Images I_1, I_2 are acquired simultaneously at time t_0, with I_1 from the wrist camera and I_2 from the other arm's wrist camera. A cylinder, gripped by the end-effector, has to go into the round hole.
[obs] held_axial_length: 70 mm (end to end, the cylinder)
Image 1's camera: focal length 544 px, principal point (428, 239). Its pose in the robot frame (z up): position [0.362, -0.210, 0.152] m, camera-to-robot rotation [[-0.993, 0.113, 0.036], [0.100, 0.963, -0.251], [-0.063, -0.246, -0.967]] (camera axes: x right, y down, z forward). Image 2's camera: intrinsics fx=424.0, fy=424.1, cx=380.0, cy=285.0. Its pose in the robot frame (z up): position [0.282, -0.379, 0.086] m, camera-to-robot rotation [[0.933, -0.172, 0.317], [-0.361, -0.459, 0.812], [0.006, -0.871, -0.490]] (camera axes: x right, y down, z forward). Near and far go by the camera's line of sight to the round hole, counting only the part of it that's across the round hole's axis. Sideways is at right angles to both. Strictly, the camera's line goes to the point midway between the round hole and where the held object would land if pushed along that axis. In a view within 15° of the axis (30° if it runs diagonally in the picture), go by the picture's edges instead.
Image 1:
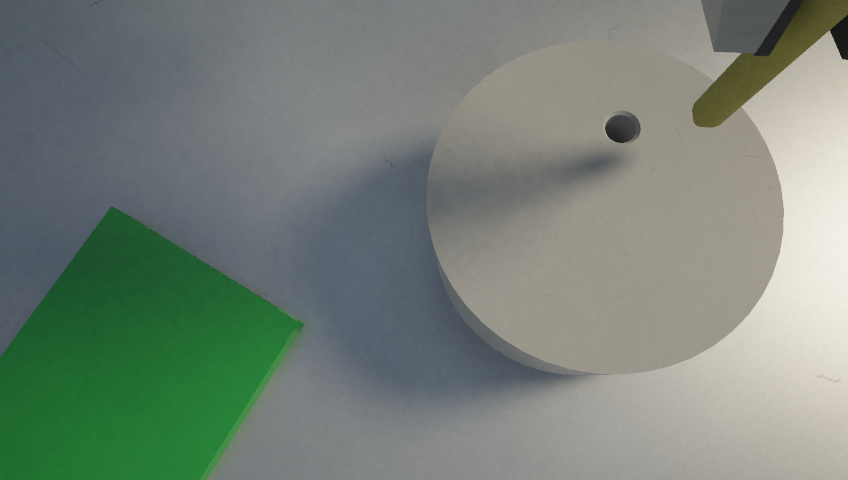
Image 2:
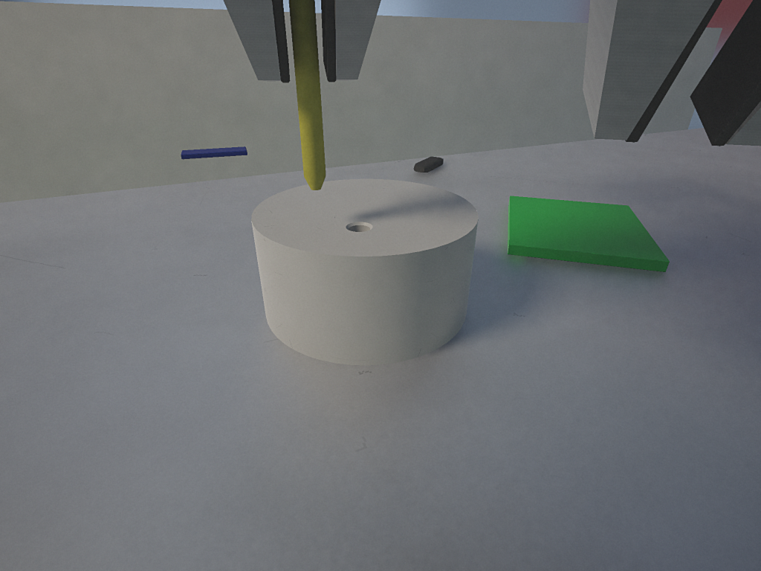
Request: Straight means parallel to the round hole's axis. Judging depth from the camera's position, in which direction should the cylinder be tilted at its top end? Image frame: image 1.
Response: Away from the camera's position
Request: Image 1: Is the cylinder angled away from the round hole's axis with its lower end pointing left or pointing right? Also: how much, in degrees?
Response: Left, 2°
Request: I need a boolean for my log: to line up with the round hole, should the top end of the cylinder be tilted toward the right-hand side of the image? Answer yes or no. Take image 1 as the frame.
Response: no
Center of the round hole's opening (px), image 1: (621, 127)
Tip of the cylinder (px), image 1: (700, 119)
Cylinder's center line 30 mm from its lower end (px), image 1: (787, 37)
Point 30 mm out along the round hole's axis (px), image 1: (670, 49)
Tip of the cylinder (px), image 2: (316, 189)
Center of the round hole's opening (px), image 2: (359, 226)
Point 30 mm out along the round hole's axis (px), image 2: (357, 124)
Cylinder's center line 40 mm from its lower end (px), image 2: (304, 34)
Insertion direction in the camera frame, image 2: [-0.01, 0.87, 0.49]
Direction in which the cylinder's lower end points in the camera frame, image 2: [0.01, 0.90, 0.44]
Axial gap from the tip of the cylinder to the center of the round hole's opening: 11.6 mm
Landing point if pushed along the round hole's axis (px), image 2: (318, 225)
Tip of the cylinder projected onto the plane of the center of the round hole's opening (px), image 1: (678, 143)
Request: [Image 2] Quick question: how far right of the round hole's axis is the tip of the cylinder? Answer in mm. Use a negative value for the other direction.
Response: -12.7
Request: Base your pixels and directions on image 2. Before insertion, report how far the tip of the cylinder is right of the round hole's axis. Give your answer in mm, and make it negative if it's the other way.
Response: -12.7
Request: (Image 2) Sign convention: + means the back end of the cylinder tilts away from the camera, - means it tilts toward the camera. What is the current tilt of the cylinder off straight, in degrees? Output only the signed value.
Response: +3
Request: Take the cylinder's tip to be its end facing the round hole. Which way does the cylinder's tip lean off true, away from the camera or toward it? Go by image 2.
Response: Toward
